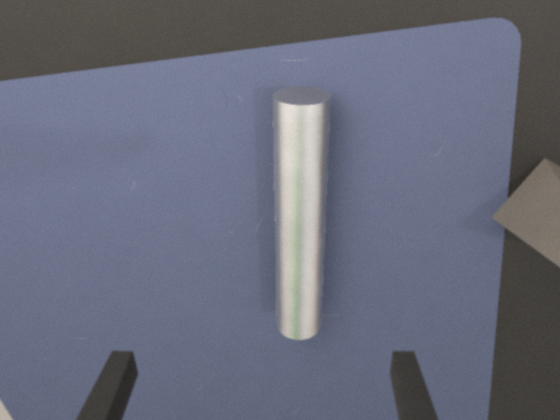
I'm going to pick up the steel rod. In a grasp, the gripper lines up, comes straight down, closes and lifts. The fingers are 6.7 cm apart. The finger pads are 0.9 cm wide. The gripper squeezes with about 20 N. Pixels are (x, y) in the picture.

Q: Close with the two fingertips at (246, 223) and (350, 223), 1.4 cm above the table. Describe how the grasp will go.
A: It's held firmly, and lifts cleanly.
